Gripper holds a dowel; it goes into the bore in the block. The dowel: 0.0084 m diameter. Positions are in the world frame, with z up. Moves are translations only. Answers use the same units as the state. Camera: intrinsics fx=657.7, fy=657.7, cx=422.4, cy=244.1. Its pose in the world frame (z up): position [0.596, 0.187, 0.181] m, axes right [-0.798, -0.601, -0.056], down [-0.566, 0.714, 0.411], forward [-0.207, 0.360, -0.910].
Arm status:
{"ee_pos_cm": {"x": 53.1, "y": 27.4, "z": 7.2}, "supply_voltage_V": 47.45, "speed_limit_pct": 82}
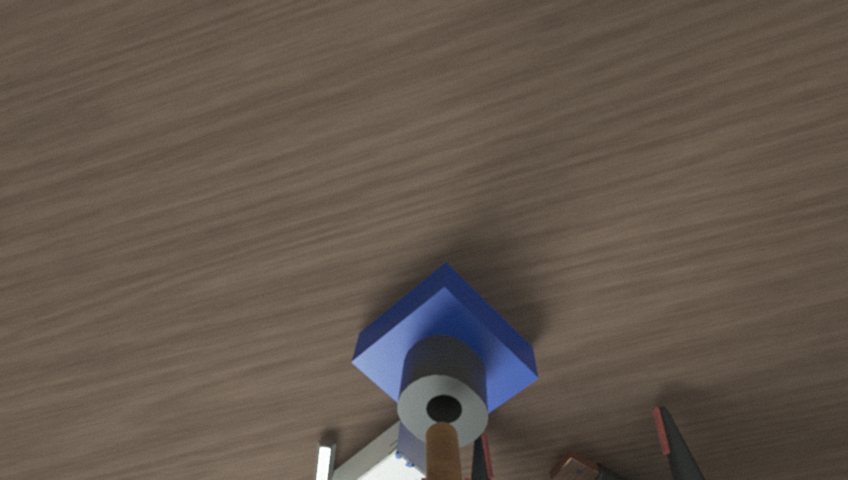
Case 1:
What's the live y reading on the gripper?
27.4 cm

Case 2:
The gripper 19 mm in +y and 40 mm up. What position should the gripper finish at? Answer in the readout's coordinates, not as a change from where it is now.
{"x": 53.1, "y": 29.3, "z": 11.2}

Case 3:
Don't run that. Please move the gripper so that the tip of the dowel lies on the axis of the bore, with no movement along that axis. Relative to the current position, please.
{"x": 0.0, "y": -0.1, "z": 0.0}
